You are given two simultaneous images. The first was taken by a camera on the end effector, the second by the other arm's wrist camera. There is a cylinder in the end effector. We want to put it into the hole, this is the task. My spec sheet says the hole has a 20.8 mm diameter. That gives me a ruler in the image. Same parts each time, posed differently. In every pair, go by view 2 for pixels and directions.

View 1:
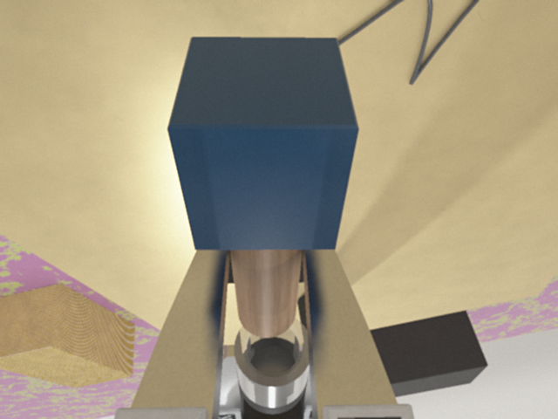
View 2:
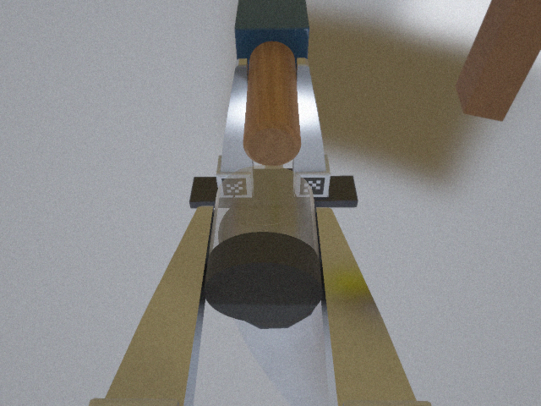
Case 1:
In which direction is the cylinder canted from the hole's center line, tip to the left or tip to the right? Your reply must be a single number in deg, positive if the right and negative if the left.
0
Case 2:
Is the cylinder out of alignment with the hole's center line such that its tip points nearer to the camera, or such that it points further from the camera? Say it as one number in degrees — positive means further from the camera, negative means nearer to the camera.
0
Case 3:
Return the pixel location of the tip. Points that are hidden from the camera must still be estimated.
[272, 147]
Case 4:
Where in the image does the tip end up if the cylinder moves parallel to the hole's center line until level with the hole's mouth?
[272, 195]

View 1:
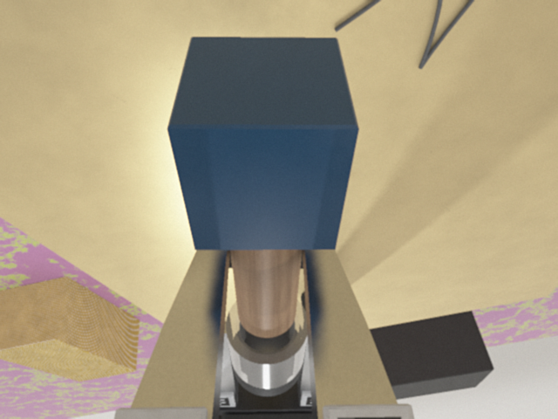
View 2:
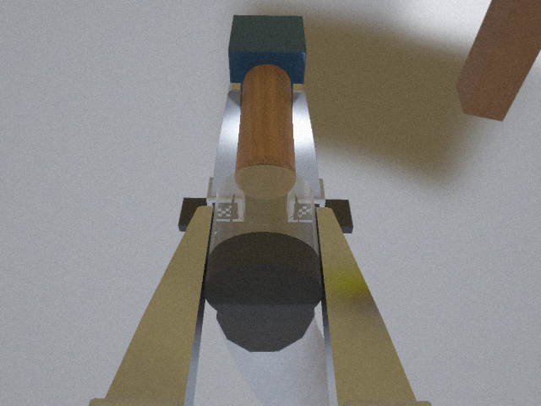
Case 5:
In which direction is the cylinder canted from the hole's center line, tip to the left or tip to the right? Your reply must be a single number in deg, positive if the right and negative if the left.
0
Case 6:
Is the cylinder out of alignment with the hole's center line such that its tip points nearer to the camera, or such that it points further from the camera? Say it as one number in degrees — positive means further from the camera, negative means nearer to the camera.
0
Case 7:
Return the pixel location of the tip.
[265, 182]
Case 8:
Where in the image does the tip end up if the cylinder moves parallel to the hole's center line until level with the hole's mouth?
[265, 201]

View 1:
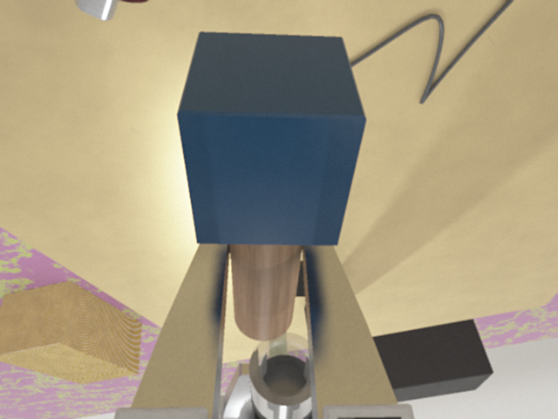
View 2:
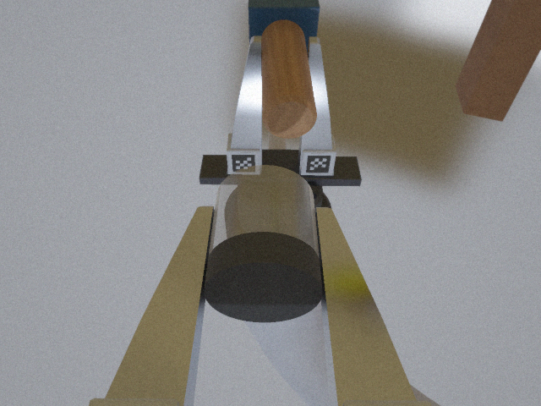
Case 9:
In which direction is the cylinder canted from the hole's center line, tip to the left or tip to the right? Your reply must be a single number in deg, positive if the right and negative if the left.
2
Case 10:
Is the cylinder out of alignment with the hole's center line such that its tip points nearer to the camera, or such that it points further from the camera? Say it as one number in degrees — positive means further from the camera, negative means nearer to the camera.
2
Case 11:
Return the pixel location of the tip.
[290, 120]
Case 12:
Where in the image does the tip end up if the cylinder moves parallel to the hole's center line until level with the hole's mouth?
[293, 193]
